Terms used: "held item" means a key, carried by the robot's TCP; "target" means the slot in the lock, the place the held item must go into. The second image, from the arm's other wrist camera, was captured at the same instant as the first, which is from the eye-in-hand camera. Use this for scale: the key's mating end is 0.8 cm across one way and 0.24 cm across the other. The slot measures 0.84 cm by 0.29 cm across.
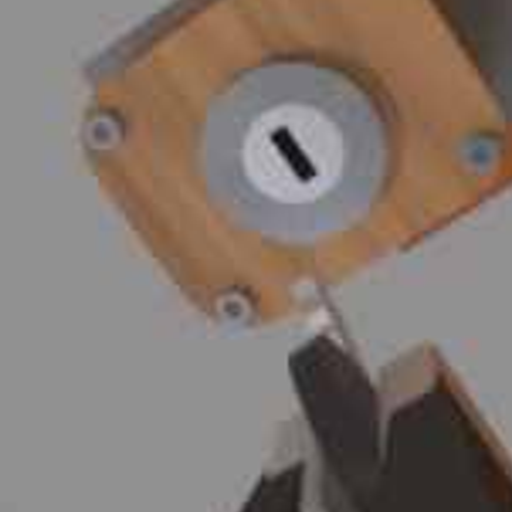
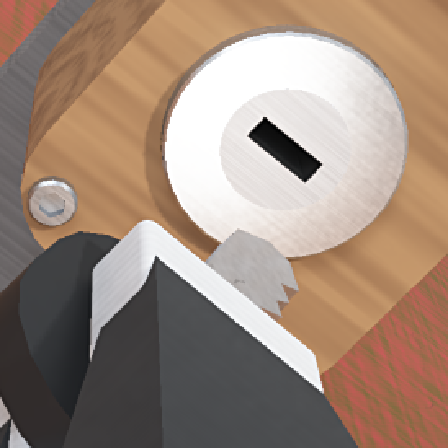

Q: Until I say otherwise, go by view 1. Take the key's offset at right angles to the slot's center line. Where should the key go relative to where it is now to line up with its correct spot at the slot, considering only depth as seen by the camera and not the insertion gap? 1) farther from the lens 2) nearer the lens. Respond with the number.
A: 2
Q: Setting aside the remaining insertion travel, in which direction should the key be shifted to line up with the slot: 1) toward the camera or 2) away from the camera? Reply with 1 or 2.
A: 1
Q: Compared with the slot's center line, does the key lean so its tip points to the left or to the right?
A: Left
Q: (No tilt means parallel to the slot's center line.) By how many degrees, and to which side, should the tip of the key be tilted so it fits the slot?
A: 18° to the right
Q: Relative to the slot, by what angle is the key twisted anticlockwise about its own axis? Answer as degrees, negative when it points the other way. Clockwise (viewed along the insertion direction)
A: -1
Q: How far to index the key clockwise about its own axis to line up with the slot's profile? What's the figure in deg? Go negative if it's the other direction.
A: -1
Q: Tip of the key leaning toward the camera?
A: Yes
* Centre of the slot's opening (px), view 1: (293, 154)
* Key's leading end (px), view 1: (307, 283)
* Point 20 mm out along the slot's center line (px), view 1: (283, 199)
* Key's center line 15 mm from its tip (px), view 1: (342, 363)
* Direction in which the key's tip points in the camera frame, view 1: [-0.25, -0.49, 0.83]
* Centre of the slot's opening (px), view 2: (285, 150)
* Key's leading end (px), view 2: (270, 261)
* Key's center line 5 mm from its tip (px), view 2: (256, 279)
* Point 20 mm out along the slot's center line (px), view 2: (306, 228)
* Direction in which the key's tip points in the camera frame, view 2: [0.34, -0.19, 0.92]
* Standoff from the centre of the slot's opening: 0.035 m
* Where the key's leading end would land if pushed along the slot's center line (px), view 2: (239, 116)
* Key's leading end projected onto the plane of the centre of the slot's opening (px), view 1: (320, 189)
